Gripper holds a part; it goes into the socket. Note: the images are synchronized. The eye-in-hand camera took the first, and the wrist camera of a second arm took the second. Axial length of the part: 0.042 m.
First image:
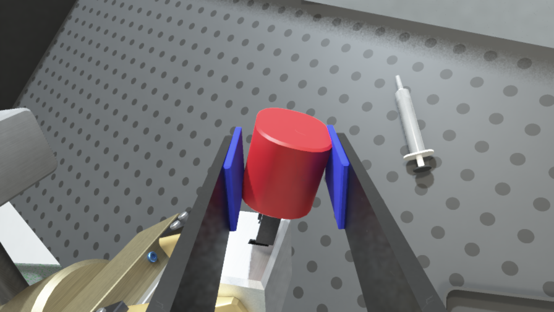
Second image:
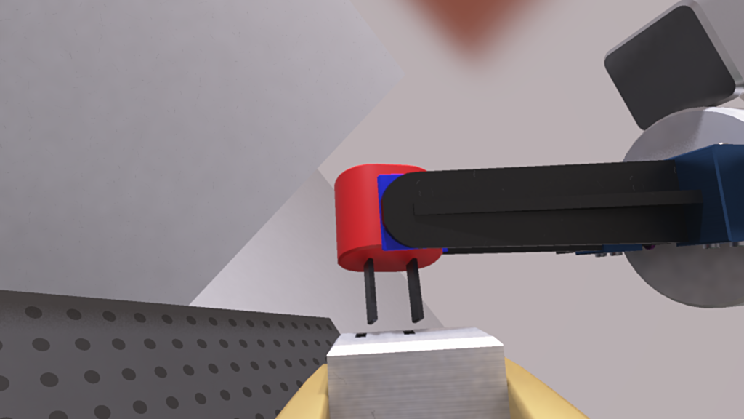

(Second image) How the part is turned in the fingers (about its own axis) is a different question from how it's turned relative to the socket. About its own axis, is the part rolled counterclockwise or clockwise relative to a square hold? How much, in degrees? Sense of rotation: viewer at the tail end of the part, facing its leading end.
0 degrees

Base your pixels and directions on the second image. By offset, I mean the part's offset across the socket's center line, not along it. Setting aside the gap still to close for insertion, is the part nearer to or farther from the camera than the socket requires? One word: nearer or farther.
farther

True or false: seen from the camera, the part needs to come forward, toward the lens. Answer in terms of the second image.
True

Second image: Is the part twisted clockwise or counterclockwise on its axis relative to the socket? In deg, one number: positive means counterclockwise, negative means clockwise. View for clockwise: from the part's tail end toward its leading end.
14

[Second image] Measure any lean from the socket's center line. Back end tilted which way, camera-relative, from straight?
Away from the camera.

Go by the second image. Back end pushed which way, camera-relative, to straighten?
Toward the camera.

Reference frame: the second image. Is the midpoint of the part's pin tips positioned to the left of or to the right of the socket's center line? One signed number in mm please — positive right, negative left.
3.0

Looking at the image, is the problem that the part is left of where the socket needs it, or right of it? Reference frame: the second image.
It's right of it.

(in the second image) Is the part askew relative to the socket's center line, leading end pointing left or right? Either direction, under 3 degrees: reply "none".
none
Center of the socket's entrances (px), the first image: x=263, y=232
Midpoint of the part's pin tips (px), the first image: x=264, y=231
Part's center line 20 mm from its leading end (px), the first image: x=277, y=185
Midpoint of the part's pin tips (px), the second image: x=395, y=322
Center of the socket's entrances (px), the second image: x=384, y=333
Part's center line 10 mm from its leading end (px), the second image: x=392, y=285
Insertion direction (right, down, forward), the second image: [0.06, 0.99, -0.15]
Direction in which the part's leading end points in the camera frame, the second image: [0.07, 0.91, -0.40]
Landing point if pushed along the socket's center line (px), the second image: x=396, y=332
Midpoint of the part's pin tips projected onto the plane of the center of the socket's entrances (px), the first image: x=265, y=237

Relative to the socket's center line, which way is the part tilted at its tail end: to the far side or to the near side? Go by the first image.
Near side

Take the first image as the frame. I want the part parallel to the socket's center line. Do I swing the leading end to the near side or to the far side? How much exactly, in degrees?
4 degrees to the near side

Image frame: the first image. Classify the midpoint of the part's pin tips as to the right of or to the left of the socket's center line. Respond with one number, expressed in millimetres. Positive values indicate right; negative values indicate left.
0.4
